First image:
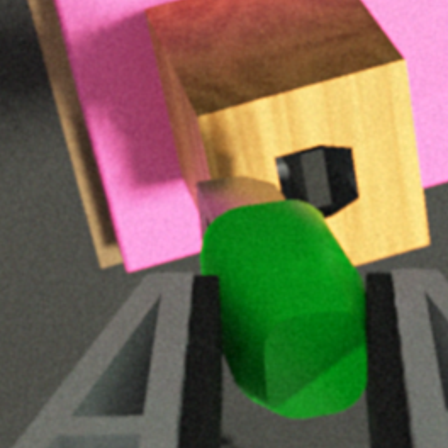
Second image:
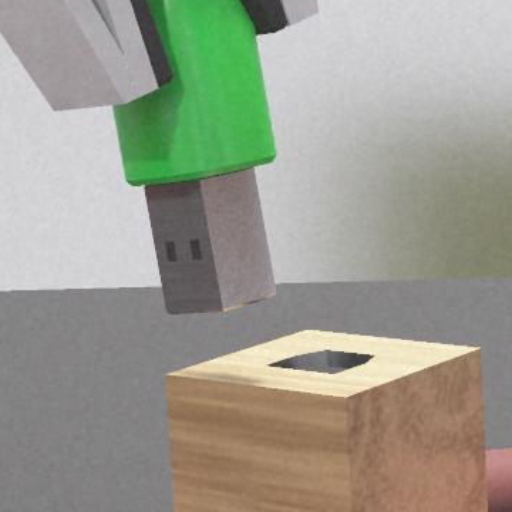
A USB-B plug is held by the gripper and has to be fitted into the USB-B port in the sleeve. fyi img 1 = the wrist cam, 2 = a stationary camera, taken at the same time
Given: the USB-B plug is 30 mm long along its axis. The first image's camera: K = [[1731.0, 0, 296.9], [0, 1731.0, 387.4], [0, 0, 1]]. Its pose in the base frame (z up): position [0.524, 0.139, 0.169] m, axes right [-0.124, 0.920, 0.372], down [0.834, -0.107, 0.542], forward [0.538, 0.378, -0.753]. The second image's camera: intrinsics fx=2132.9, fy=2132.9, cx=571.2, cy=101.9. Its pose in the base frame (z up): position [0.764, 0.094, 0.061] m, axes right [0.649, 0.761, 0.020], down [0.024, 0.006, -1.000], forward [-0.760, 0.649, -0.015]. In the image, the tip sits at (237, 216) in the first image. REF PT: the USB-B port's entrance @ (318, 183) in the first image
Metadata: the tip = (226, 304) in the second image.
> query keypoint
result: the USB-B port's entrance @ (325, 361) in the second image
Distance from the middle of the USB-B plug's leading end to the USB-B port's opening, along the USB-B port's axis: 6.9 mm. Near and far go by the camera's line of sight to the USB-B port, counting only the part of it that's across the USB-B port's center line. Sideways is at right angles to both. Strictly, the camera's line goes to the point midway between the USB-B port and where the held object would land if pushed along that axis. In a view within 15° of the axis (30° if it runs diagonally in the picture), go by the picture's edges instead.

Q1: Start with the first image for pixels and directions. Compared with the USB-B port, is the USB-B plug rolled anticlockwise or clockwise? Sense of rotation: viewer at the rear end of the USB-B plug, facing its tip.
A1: Clockwise
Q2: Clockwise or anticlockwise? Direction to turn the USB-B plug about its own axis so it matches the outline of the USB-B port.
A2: Anticlockwise
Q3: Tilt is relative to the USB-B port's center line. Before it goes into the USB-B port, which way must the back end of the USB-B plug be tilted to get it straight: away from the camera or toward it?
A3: The back end must be tilted 8° away from the camera.
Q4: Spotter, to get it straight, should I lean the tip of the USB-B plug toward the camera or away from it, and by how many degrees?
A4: Toward the camera, 8°
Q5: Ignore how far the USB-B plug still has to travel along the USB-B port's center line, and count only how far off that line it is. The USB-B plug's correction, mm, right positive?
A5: 8.2 mm
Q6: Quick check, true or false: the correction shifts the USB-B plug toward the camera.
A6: False
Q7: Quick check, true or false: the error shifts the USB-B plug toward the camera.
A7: True
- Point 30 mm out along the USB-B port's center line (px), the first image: (418, 358)
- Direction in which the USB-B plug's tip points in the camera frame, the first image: [-0.23, -0.46, 0.86]
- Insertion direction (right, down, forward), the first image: [-0.27, -0.58, 0.77]
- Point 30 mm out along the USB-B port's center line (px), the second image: (308, 40)
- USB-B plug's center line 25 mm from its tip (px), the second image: (177, 31)
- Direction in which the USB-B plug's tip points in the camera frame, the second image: [0.17, 0.98, 0.04]
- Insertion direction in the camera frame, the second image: [0.04, 0.99, 0.11]
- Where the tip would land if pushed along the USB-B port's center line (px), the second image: (230, 379)
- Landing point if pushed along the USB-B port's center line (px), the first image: (220, 179)
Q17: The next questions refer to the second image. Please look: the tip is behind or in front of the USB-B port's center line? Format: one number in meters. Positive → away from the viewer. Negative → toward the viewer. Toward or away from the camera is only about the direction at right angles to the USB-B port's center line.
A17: -0.0048
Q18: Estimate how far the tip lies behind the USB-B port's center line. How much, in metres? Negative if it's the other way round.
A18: -0.0048
